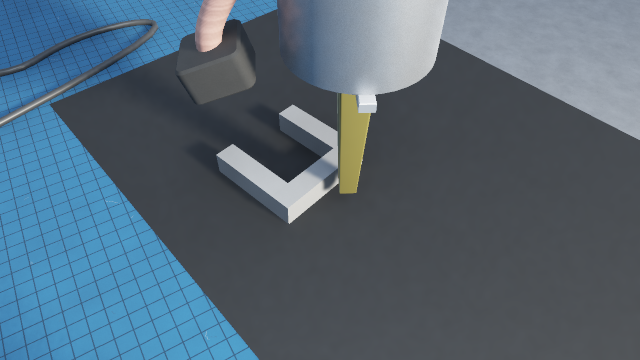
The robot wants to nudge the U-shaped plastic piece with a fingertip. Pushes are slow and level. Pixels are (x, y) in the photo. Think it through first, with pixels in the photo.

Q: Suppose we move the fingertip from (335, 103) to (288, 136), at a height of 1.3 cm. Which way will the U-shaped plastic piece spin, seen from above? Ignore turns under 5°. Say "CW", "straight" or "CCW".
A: Center of mass: (297, 164)
Looking along the push, its line passes 2.4 cm right of the center of mass.
Pushing on the right turns it counterclockwise.
Answer: CCW
